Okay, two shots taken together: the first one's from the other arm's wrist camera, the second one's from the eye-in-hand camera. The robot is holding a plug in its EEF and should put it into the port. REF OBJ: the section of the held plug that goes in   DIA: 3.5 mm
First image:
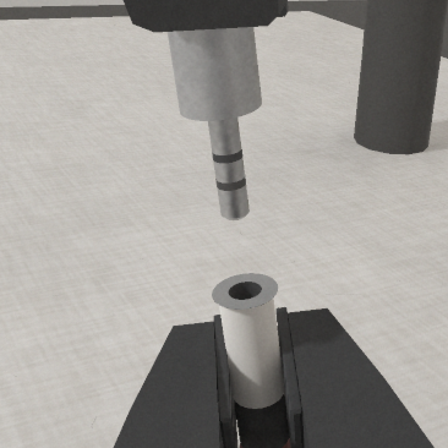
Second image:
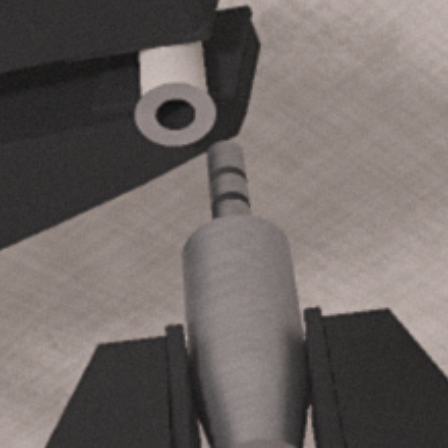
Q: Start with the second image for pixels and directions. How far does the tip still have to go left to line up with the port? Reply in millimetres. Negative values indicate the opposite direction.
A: 4
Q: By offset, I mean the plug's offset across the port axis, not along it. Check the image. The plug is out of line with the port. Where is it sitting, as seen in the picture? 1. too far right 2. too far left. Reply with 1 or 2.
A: 1
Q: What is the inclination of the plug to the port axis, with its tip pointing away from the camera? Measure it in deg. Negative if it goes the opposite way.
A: 0
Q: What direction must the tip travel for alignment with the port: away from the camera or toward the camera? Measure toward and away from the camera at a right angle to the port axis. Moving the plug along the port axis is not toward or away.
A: Away
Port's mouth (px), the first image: (245, 290)
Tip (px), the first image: (235, 215)
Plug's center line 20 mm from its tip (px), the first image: (214, 55)
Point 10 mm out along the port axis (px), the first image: (235, 216)
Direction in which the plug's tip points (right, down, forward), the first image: [0.09, 0.91, 0.40]
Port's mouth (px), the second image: (175, 114)
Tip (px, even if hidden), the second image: (224, 151)
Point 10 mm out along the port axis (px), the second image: (180, 180)
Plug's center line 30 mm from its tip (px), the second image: (252, 399)
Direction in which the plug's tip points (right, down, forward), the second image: [-0.12, -0.62, 0.77]
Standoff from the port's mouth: 8 mm
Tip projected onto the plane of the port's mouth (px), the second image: (218, 101)
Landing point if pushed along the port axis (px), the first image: (243, 271)
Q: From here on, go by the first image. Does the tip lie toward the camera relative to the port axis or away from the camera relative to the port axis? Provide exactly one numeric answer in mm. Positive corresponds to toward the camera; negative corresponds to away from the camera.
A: -5
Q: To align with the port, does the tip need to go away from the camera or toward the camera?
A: Toward
